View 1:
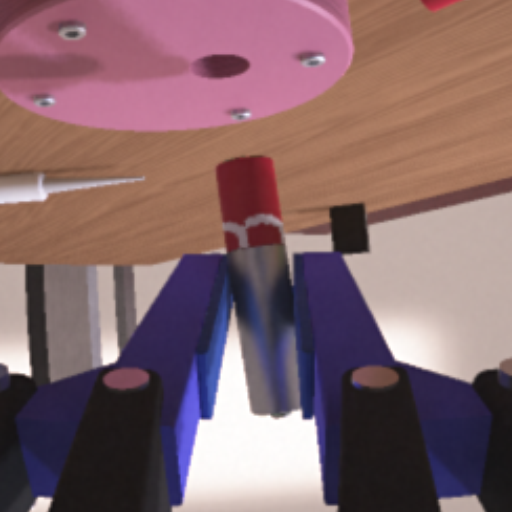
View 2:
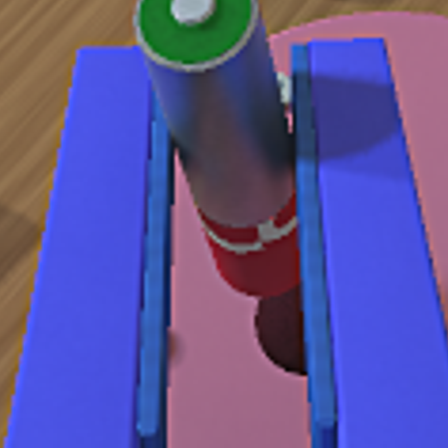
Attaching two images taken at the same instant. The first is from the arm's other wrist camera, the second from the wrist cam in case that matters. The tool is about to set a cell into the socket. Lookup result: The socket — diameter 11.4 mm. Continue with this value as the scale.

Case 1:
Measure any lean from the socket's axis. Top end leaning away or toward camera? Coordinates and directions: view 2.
away
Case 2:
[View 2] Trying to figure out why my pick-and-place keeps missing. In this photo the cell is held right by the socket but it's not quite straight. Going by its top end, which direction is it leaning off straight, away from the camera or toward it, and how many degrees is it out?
Away from the camera, 2°
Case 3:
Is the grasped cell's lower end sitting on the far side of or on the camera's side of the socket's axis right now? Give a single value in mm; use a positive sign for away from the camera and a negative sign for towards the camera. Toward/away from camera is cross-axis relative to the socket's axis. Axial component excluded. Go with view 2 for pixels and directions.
0.5
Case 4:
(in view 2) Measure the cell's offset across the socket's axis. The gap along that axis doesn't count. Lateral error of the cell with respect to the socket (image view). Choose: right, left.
Left
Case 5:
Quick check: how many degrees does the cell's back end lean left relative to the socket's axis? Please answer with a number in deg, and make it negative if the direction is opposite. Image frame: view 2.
4
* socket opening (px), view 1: (219, 66)
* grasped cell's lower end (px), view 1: (243, 162)
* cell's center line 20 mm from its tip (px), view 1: (259, 274)
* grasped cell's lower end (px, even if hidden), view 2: (265, 246)
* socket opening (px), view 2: (307, 319)
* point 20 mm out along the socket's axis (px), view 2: (297, 240)
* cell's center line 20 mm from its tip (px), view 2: (236, 150)
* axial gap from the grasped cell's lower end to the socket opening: 18.8 mm
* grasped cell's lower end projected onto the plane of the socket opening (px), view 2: (277, 320)
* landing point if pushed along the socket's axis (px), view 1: (237, 65)
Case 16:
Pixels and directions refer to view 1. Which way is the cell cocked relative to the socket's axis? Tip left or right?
left
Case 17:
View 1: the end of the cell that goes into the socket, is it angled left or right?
left
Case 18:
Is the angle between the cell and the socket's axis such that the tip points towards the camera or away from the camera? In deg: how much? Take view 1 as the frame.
1° towards
